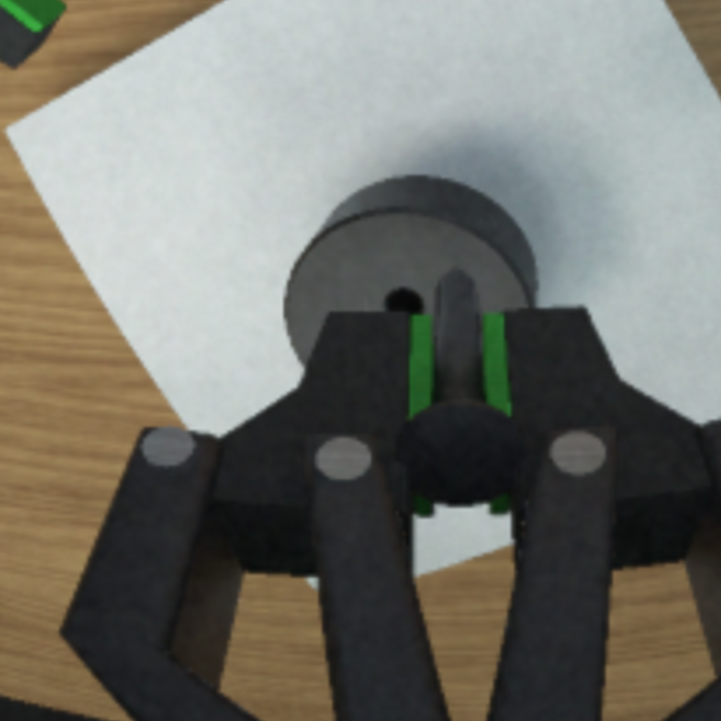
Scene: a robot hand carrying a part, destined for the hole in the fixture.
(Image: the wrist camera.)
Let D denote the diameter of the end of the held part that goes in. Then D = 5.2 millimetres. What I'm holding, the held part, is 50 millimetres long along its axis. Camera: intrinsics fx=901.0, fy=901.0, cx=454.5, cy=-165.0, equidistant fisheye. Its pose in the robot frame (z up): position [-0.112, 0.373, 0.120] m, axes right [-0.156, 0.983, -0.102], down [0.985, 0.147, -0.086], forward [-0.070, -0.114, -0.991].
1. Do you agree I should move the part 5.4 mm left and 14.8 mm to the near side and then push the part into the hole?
No. That move goes the wrong way. Swing the part's back end 5 degrees left and 4 degrees to the far side, pivoting on its tip. Shift the part 5.4 mm left and 14.8 mm to the far side. Then push it straight in.
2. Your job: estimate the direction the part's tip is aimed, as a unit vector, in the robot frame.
[0.05, -0.10, -0.99]
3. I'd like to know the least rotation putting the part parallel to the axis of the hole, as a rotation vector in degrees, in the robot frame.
[6, 3, 0]
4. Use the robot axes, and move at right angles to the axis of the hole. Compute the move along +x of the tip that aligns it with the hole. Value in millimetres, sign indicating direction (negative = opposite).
14.0
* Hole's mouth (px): (404, 306)
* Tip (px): (456, 269)
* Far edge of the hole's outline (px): (399, 321)
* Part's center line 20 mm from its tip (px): (457, 326)
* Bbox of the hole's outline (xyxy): [386, 290, 422, 322]
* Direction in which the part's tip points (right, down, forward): [-0.01, 0.12, 0.99]
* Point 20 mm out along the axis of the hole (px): (381, 364)
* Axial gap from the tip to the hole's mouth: 13.6 mm
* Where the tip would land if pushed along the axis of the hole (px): (465, 235)
